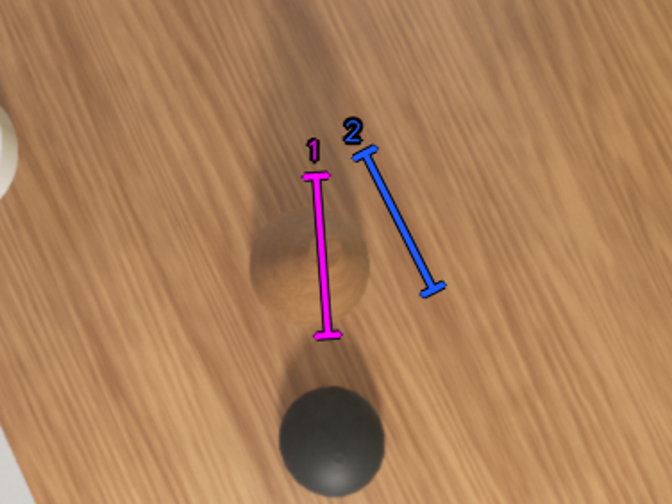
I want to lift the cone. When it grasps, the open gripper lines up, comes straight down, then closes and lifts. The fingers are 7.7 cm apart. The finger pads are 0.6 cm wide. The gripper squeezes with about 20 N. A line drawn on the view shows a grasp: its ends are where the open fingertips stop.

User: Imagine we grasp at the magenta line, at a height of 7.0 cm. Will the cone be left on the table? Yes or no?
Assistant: No
